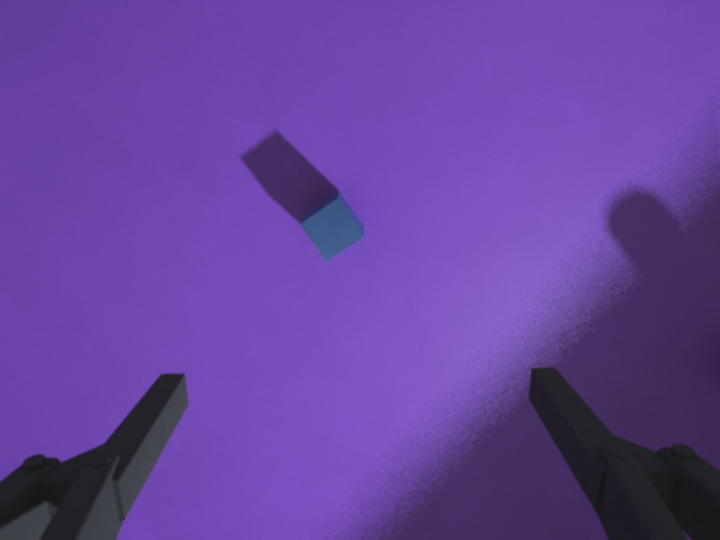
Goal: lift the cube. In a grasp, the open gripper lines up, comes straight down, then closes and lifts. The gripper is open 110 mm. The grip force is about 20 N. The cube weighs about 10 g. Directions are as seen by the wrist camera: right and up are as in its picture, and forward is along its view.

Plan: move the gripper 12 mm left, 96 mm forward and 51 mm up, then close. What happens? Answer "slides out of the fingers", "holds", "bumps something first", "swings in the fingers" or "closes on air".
slides out of the fingers

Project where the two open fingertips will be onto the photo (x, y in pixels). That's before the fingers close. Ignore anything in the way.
[226, 244] and [445, 241]

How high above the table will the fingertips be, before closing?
11 mm
